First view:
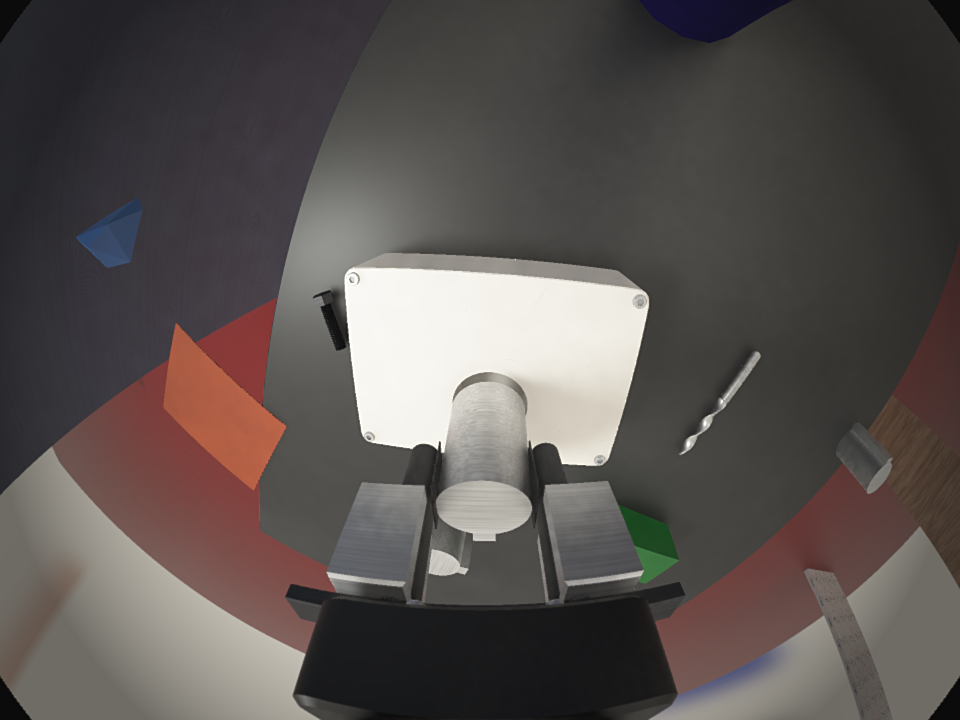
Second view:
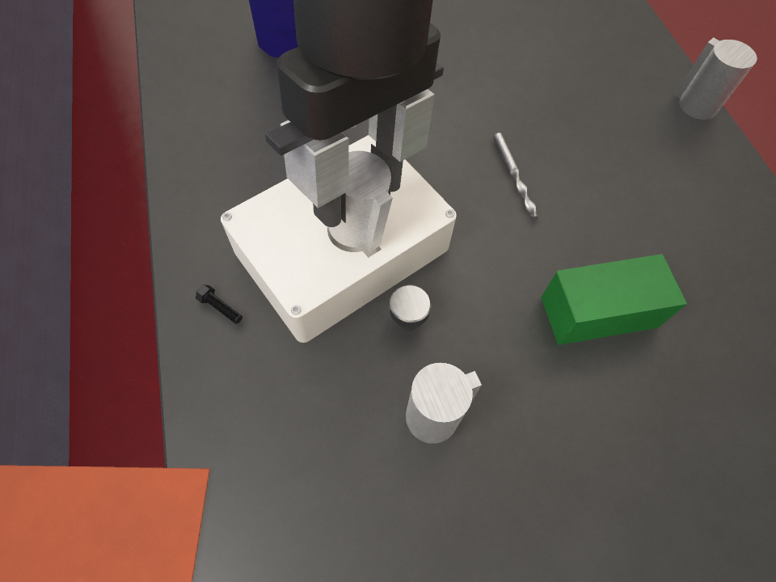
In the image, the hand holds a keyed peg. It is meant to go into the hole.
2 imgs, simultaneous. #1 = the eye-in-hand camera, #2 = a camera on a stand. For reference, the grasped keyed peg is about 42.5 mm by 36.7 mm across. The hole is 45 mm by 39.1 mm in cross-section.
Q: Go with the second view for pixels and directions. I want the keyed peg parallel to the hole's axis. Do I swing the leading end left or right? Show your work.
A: Leading end at (353, 224)
50 mm back along its center line: (360, 183)
If it were straight, that would be at (351, 180)
The difference has a component of 8.6 px right
At about 1.58 px/mm, that's 8.6 / 1.58 = 5.4 mm
Its tail end leans asin(5.4 / 50) = 6° that way, so its leading end points left
So: right
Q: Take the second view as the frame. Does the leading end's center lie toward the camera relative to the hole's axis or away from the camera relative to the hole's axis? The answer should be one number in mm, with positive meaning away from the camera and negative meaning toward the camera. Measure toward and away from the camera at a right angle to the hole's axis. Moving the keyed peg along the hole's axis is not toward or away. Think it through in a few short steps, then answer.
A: The second view: leading end at (353, 224), hole at (354, 229)
The first view: leading end at (488, 411), hole at (489, 405)
Let g be the gap along the axis, d the offset away from the second view's camera, and s the offset to the right in the second view
s ≈ -0.3 mm
In the second view it looks 3.2 mm out along the axis: 0.56 g + 0.83 d = 3.2
In the first view it looks 3.1 mm out along the axis: 0.54 g - 0.73 d + 0.41 s = 3.1
Solving: g = 5.8 mm, d = -0.1 mm
So: -0.1
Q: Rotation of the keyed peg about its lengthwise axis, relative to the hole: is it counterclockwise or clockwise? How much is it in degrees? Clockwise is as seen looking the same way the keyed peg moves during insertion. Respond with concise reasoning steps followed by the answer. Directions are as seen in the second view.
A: Across its leading end, its midline runs from (335, 204) to (372, 246)
Matched to the hole, that would run from (336, 203) to (370, 246)
So it's rolled about 4° counterclockwise
So: counterclockwise, 4°
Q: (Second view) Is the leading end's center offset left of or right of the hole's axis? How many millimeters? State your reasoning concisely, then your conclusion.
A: Leading end at (353, 224), hole at (354, 229)
Gap along the axis ≈ 5.8 mm
Pushed straight in, it lands at (353, 229)
Its miss has a component of 0.5 px left
Scale that way ≈ 1.38 px/mm
Offset = 0.5 / 1.38 = 0.4 mm
So: left, 0.4 mm
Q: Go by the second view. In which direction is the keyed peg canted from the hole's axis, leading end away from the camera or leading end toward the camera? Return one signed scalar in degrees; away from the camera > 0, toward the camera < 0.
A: 3
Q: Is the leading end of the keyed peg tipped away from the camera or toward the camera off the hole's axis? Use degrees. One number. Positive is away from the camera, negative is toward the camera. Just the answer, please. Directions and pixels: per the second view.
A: 3
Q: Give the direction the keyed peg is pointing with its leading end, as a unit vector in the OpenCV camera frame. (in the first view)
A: [0.05, -0.52, 0.85]
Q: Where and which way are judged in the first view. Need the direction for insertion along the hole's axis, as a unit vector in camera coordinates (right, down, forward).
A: [0.11, -0.43, 0.90]
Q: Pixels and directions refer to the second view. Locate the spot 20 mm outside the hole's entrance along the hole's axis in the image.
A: (353, 213)
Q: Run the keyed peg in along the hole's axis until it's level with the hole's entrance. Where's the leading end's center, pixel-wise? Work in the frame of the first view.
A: (489, 405)
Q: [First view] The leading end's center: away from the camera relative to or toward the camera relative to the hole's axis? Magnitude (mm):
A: toward, 0.1 mm
